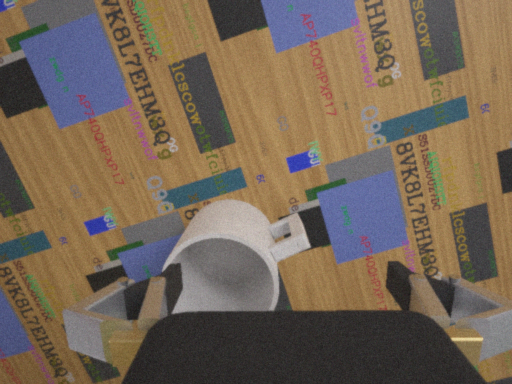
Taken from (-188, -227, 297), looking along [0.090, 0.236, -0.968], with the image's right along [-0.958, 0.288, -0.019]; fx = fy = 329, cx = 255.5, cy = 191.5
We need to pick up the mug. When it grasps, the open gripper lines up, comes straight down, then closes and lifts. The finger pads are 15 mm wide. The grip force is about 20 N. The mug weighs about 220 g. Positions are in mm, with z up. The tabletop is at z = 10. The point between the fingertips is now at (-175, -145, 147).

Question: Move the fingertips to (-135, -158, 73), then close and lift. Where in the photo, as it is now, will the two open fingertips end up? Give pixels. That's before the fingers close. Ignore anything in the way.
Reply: (149, 222) and (291, 220)

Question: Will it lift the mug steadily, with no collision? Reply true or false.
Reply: false

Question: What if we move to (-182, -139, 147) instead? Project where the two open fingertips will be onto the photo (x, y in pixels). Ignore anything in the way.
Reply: (199, 283) and (403, 281)

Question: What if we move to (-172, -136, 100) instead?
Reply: (200, 253) and (359, 251)

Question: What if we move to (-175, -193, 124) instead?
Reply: (161, 178) and (353, 174)

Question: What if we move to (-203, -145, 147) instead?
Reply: (235, 262) and (443, 259)

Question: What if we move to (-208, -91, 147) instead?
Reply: (275, 347) and (469, 346)

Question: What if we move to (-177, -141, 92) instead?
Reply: (207, 238) and (361, 236)

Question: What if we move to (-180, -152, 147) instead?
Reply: (187, 260) and (395, 258)

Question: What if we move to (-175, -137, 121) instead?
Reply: (197, 264) and (372, 263)
